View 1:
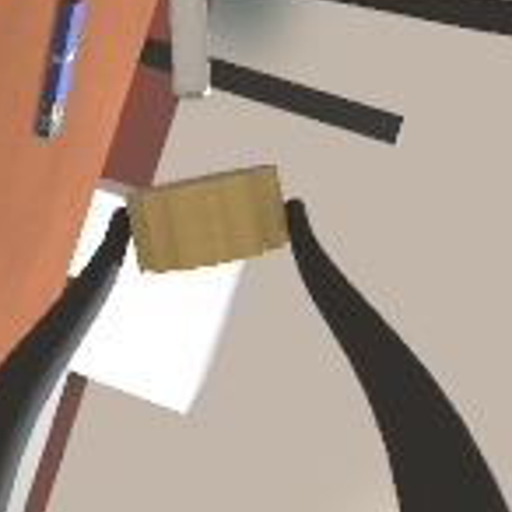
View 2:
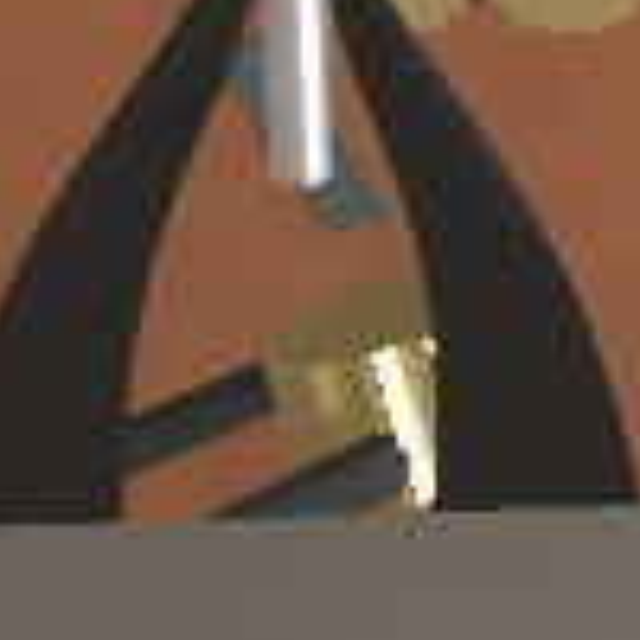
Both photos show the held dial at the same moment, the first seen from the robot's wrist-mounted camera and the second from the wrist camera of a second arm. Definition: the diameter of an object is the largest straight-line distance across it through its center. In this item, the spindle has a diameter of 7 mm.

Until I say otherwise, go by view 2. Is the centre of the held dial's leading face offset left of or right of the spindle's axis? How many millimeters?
right, 8.9 mm
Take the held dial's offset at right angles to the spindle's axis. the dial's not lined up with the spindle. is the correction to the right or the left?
to the left
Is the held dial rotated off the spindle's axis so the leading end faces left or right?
left
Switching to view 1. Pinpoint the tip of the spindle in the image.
[192, 95]
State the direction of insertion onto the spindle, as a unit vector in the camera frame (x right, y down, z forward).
[-0.04, -0.95, 0.29]
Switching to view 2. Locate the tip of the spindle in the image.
[302, 180]
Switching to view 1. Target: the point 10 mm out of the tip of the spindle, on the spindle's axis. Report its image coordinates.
[195, 146]
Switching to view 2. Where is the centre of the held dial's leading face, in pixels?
[390, 309]
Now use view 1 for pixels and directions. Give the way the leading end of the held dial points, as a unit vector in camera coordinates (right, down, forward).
[-0.20, -0.98, 0.00]
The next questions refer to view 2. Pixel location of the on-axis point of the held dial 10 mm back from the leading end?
[419, 400]
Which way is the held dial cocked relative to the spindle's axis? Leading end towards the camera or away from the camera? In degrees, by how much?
away, 11 degrees
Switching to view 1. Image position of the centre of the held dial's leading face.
[199, 179]
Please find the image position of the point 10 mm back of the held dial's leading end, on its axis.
[209, 230]
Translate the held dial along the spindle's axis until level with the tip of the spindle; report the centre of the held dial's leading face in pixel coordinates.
[196, 111]
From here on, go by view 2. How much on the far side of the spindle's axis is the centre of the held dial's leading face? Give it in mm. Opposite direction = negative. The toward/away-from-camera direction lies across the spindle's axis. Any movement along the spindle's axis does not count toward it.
-1.9
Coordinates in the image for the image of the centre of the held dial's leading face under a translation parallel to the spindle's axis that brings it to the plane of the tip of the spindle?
[385, 185]
